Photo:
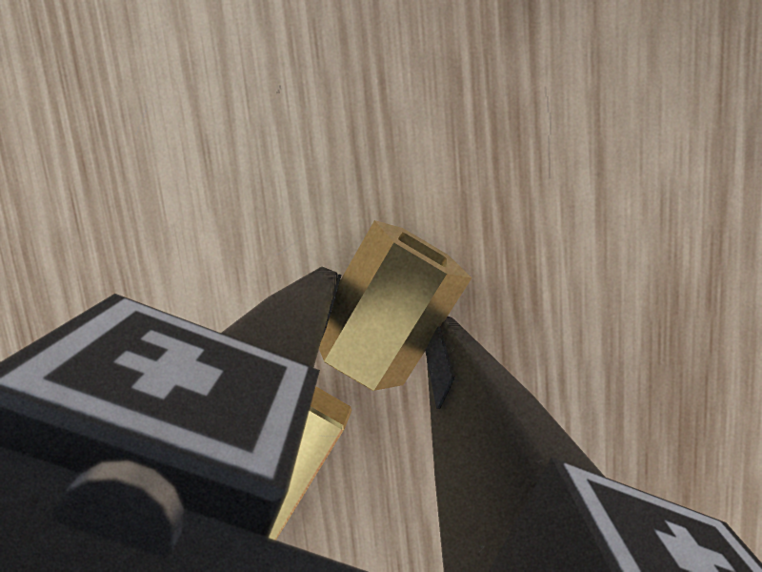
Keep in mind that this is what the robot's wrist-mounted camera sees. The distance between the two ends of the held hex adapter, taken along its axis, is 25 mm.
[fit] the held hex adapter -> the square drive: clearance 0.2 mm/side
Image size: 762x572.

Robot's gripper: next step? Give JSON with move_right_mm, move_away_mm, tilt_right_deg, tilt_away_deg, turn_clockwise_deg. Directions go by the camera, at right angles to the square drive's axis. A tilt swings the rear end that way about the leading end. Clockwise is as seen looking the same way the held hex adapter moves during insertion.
{"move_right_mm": 0.0, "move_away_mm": 0.0, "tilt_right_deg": 0, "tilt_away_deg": 0, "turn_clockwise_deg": 0}

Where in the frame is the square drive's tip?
(329, 405)

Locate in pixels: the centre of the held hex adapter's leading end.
(356, 359)

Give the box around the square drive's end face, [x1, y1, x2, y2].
[306, 386, 350, 425]

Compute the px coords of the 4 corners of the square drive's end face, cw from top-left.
(316, 386), (350, 406), (343, 425), (306, 403)

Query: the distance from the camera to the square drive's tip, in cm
11.6 cm

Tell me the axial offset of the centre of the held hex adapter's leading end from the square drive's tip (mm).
11.4 mm

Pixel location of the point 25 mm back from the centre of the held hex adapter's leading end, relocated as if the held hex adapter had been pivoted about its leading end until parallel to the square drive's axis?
(421, 250)

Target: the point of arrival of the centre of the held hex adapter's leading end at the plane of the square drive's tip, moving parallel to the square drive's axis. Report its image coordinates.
(329, 405)
